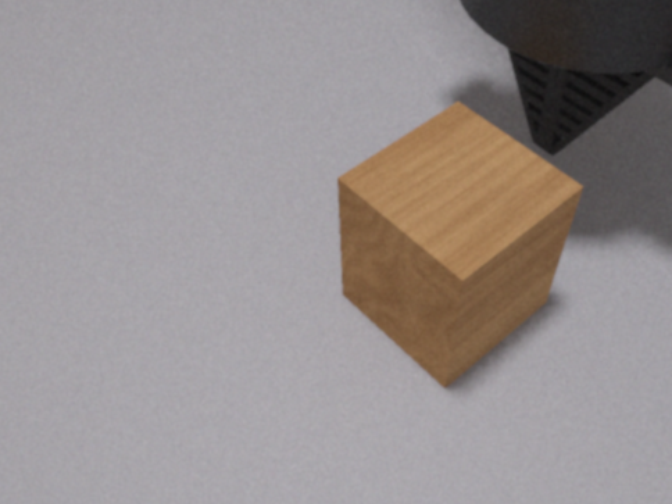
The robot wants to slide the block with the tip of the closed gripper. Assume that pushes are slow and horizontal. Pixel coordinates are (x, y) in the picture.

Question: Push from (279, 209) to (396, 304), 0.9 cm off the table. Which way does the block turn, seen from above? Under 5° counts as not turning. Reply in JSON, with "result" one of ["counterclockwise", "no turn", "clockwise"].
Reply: {"result": "counterclockwise"}
